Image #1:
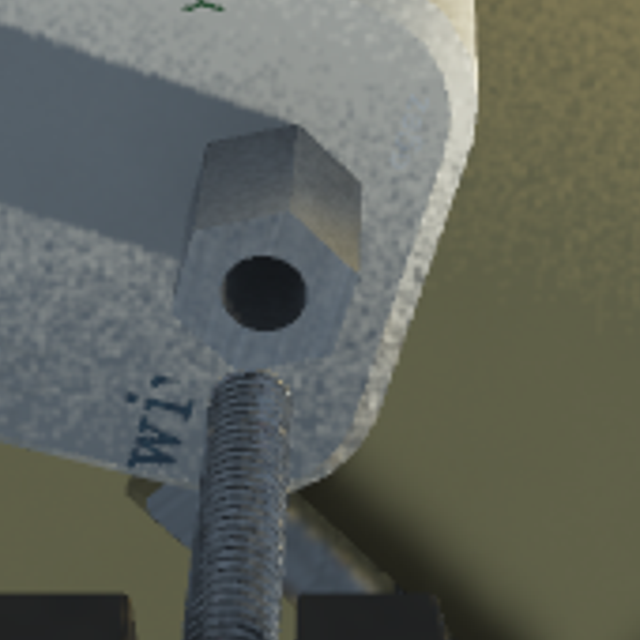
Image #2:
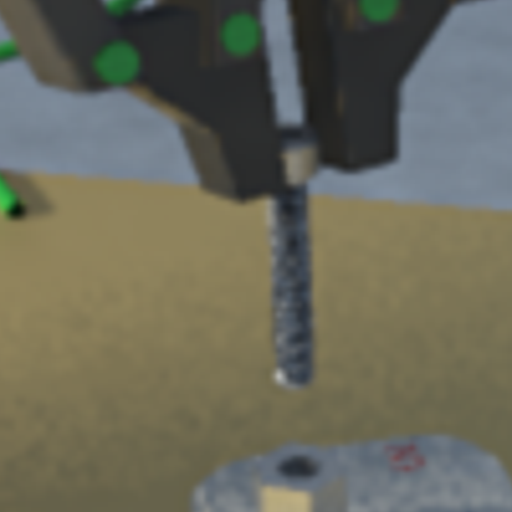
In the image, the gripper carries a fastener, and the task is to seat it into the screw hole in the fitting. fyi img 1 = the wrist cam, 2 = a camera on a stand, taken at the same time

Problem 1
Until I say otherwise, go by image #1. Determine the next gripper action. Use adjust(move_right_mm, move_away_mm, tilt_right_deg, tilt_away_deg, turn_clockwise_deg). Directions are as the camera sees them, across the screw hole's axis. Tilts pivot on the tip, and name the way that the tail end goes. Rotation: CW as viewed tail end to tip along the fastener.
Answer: adjust(0.0, -0.1, -1, 0, 0)
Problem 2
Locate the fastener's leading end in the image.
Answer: [251, 401]
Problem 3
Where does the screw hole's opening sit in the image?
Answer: [263, 294]
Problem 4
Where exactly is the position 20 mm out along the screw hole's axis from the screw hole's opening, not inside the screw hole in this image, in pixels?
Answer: [244, 469]
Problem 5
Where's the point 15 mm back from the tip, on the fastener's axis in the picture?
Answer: [238, 550]
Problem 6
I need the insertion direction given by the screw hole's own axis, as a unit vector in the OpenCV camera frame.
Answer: [-0.01, -0.54, 0.84]
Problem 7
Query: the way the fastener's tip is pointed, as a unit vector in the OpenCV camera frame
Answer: [-0.02, -0.54, 0.84]
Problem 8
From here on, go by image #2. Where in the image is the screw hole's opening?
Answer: [299, 467]
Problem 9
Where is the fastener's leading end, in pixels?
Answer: [296, 379]
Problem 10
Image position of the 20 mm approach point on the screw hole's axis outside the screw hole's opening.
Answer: [294, 326]
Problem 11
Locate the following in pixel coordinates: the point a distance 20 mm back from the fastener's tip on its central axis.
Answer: [289, 233]
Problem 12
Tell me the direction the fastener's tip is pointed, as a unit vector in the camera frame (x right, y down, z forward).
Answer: [0.05, 0.88, 0.47]
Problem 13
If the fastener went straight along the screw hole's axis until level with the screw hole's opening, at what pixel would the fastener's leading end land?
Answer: [299, 467]
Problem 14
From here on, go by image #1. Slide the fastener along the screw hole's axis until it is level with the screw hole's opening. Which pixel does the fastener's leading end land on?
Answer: [263, 295]
